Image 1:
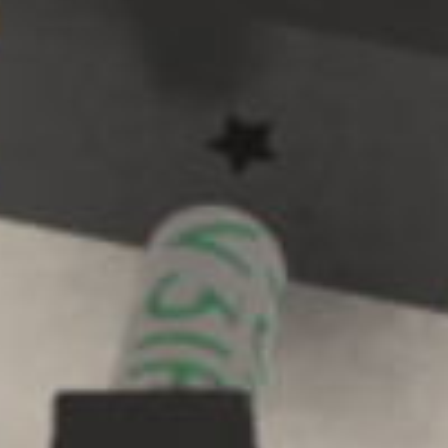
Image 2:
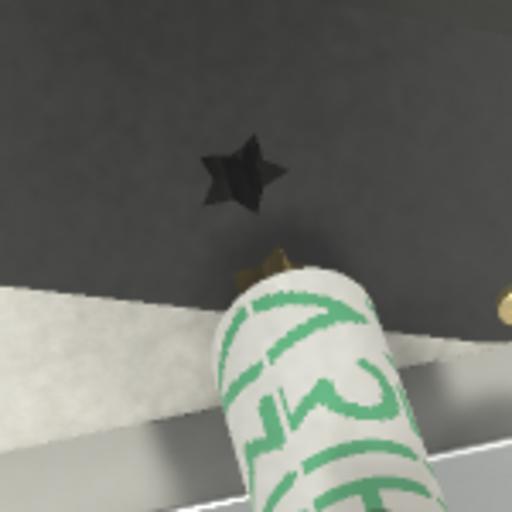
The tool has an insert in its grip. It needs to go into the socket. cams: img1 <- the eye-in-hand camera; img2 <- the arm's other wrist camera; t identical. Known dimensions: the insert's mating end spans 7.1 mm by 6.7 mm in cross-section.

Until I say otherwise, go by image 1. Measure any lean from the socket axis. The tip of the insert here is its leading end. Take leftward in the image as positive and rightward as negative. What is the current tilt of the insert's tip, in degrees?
-2°
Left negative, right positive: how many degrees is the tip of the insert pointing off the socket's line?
2°
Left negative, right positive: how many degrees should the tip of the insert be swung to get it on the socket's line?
-2°
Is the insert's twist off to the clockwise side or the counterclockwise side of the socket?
counterclockwise
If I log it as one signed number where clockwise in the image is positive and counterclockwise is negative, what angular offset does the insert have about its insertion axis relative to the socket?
-12°
